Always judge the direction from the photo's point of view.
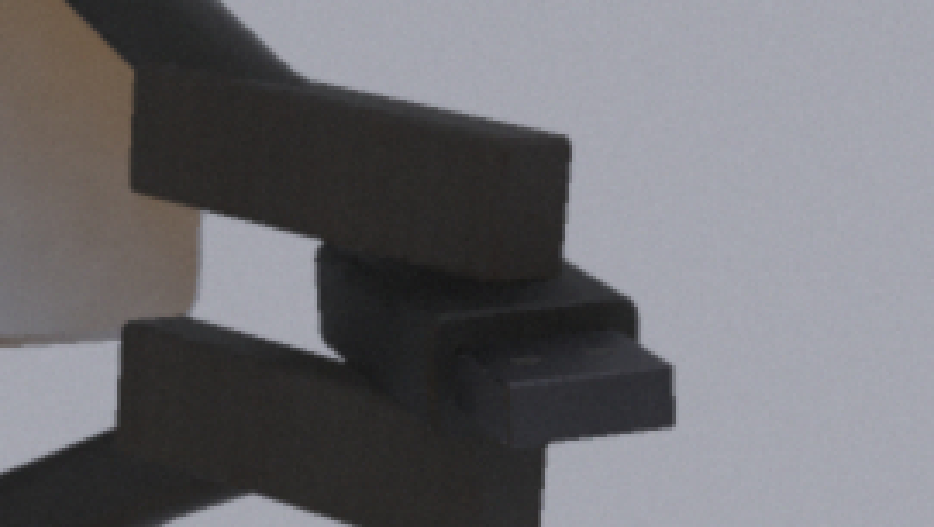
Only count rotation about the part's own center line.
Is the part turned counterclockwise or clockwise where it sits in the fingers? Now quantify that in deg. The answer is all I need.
Counterclockwise, 7.9°
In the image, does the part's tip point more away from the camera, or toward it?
Toward
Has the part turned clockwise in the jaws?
No
